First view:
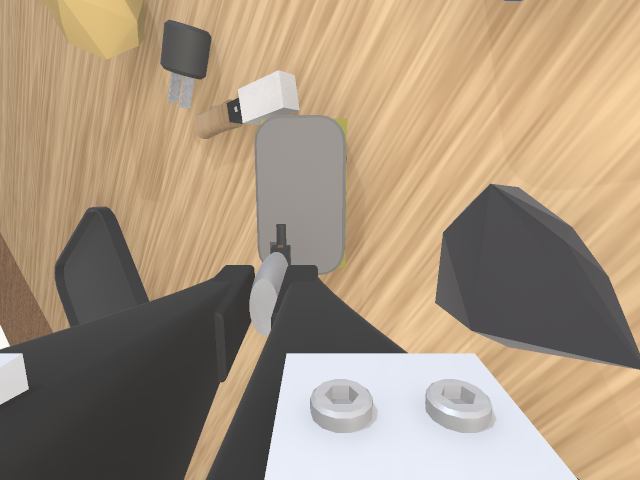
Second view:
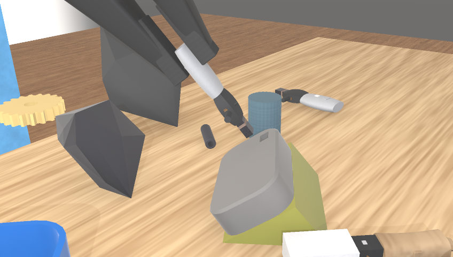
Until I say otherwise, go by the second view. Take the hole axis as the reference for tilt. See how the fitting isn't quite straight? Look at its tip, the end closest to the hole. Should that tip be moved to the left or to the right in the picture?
Left
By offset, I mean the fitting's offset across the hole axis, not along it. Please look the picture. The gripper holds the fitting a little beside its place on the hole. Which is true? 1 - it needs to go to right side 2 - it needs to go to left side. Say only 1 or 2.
1
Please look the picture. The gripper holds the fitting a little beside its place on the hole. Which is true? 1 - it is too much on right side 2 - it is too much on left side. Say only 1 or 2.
2
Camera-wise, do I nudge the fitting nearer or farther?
nearer
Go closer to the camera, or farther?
Closer.
